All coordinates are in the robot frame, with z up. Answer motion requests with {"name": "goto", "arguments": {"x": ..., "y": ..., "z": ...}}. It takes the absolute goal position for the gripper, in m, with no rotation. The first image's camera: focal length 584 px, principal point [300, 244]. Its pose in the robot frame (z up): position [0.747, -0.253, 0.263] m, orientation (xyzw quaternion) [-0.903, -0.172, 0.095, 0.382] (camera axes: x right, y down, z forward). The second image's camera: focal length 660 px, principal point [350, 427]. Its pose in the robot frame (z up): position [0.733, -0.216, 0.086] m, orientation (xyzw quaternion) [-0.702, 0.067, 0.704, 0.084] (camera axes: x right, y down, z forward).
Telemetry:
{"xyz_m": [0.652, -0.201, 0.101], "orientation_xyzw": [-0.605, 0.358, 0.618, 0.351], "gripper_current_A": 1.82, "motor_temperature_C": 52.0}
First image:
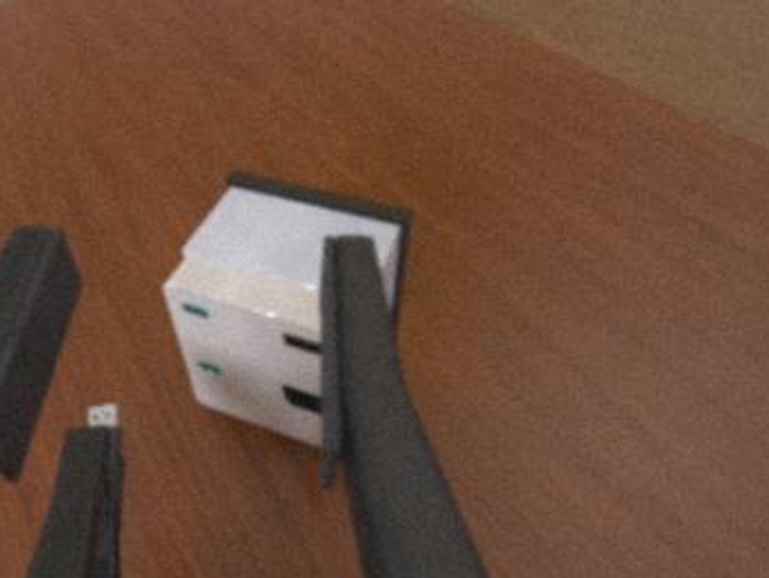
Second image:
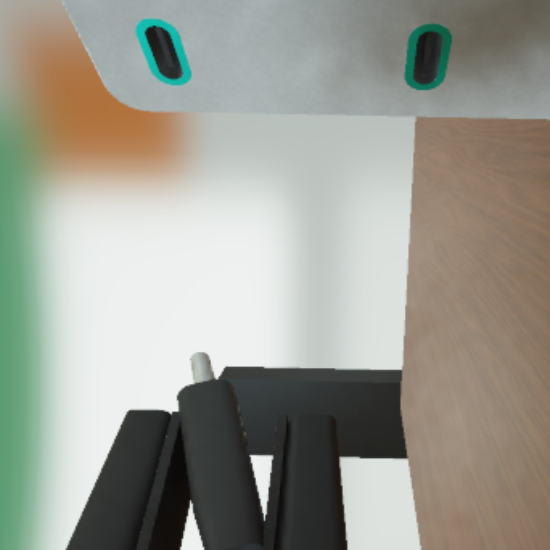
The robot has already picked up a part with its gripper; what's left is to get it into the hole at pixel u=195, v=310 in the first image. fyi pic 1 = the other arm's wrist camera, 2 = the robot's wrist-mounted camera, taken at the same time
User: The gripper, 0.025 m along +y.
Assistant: {"name": "goto", "arguments": {"x": 0.652, "y": -0.176, "z": 0.101}}
